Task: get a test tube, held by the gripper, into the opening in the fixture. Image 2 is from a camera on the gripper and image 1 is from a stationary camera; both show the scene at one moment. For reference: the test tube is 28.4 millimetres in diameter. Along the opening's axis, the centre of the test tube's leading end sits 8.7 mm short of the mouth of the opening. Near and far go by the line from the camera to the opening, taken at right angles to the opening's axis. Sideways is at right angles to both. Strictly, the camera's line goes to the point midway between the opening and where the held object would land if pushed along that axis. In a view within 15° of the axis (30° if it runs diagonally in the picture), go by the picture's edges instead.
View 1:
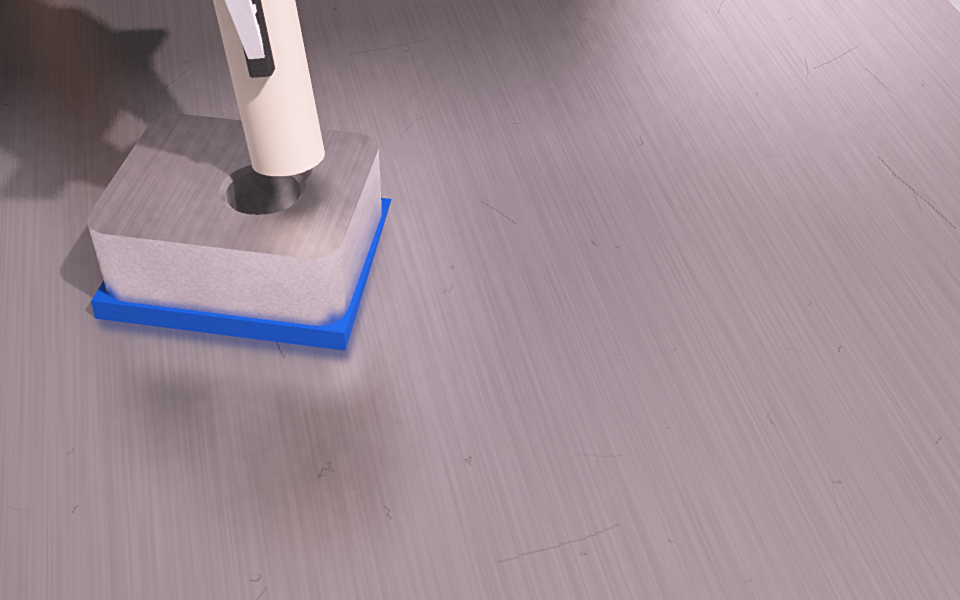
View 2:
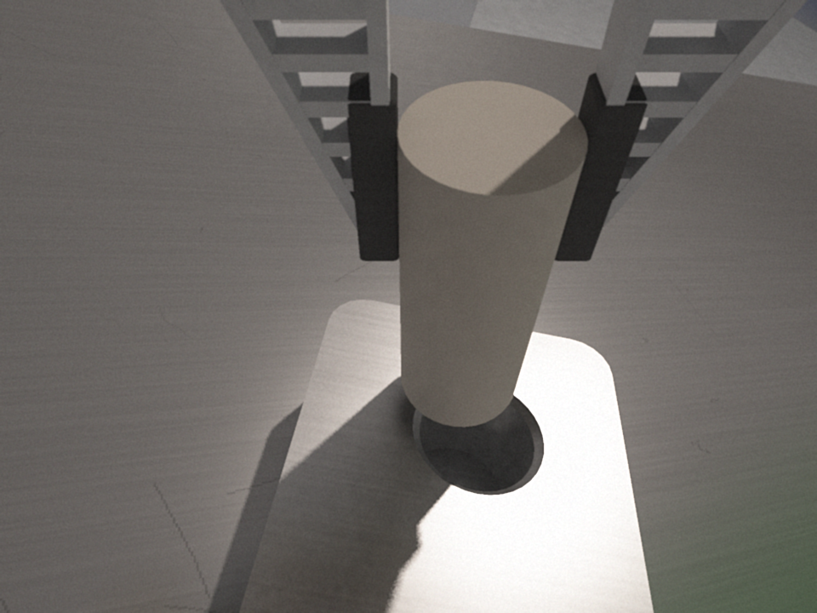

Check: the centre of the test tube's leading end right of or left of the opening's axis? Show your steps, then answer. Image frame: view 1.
Tip at (289, 161), opening at (262, 188)
Gap along the axis ≈ 8.7 mm
Pushed straight in, it lands at (291, 179)
Its miss has a component of 29.3 px right
Scale that way ≈ 2.58 px/mm
Offset = 29.3 / 2.58 = 11.4 mm
So: Right
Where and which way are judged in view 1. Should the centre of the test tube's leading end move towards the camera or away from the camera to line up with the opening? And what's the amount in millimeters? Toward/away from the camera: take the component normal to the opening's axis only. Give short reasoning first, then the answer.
View 1: tip at (289, 161), opening at (262, 188)
View 2: tip at (458, 376), opening at (479, 432)
Let g be the gap along the axis, d the offset away from view 1's camera, and s the offset to the right in view 1
s ≈ 11.4 mm
In view 1 it looks 9.2 mm out along the axis: 0.8 g + 0.6 d - 0.01 s = 9.2
In view 2 it looks 10.3 mm out along the axis: 0.59 g - 0.51 d + 0.63 s = 10.3
Solving: g = 8.7 mm, d = 3.9 mm
So: 3.9 mm towards
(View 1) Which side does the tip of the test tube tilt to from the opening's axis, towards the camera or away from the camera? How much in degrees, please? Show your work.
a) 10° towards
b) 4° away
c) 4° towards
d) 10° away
Tip at (289, 161)
30 mm back along its center line: (273, 89)
If it were straight, that would be at (281, 95)
The difference has a component of 7.7 px away from the camera
At about 1.45 px/mm, that's 7.7 / 1.45 = 5.3 mm
Its tail end leans asin(5.3 / 30) = 10° that way, so its tip points towards the camera
So: a
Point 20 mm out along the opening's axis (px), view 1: (256, 145)
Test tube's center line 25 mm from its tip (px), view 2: (466, 315)
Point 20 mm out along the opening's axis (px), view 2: (500, 383)
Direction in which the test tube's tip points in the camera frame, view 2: [0.00, 0.61, 0.79]
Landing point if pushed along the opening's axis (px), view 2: (450, 396)
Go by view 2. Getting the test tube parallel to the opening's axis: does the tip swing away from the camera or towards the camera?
Towards
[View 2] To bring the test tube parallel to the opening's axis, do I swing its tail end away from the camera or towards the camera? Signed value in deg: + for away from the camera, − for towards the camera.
10
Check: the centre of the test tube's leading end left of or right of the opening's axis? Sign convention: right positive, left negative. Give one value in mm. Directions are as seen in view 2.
-9.8
